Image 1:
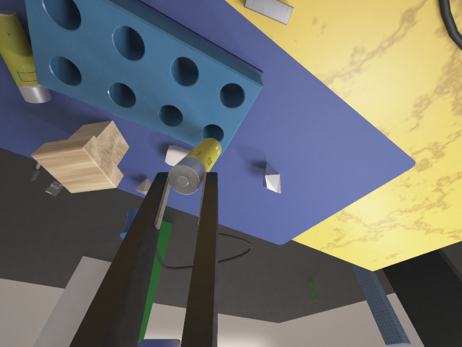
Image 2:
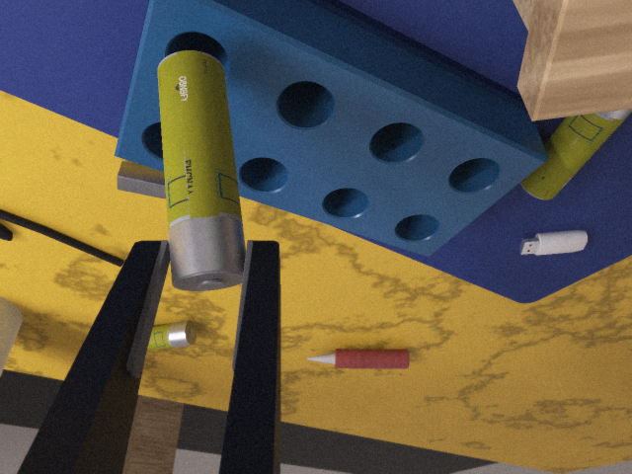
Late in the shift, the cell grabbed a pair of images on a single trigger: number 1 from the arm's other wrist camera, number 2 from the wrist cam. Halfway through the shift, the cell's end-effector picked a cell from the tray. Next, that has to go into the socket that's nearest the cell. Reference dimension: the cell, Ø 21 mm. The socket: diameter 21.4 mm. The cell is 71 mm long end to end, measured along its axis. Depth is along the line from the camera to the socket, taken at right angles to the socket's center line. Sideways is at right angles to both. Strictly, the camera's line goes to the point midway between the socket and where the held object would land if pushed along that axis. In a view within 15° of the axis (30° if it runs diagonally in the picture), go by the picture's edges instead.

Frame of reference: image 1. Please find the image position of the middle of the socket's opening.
(212, 134)
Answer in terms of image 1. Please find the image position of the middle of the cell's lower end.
(210, 148)
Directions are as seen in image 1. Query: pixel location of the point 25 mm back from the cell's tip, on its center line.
(203, 157)
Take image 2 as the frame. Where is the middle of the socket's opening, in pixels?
(198, 62)
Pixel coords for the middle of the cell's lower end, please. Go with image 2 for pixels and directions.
(191, 72)
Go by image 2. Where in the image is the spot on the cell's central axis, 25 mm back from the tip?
(197, 140)
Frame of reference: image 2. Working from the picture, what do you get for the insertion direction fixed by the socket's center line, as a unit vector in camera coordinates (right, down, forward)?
[0.00, -0.80, 0.59]
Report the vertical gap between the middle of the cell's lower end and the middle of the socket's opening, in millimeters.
15
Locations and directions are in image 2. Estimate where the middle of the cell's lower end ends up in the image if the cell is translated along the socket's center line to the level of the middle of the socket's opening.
(198, 46)
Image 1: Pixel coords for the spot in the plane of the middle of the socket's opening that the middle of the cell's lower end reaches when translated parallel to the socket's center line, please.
(211, 139)
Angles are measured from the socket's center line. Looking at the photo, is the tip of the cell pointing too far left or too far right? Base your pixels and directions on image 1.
It's pointing too far right.
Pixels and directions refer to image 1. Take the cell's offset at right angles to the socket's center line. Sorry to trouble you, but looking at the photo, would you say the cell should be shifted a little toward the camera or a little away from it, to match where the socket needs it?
toward
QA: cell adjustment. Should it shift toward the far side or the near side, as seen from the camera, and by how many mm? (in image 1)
Near side, 6 mm
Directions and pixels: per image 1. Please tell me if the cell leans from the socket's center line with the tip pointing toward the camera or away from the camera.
Away
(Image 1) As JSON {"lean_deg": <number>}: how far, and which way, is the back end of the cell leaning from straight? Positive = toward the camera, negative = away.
{"lean_deg": 17}
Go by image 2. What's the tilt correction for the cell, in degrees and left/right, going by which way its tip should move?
15° right
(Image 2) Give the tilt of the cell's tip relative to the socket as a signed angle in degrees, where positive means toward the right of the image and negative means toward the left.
-15°
